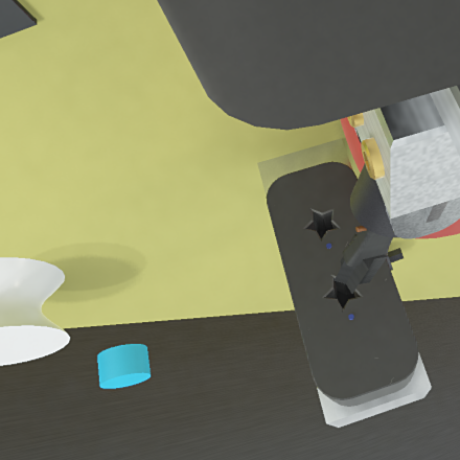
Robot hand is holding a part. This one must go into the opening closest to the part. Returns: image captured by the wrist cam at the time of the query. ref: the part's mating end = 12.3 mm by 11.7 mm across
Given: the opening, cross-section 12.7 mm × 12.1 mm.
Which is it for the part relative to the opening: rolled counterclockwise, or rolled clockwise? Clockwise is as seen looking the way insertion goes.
Counterclockwise
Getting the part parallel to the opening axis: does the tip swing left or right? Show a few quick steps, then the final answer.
Tip at [351, 276]
30 mm back along its center line: [375, 235]
If it were straight, that would be at [343, 242]
The difference has a component of 33.5 px right
At about 3.5 px/mm, that's 33.5 / 3.5 = 9.6 mm
Its back end leans asin(9.6 / 30) = 19° that way, so its tip points left
So: Right
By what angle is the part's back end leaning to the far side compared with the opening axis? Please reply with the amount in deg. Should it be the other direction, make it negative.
0
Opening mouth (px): [343, 290]
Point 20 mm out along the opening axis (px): [337, 272]
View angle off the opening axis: 18 degrees
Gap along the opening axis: 12.6 mm
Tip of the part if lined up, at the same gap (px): [339, 279]
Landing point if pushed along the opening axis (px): [354, 287]
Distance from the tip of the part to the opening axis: 4.1 mm
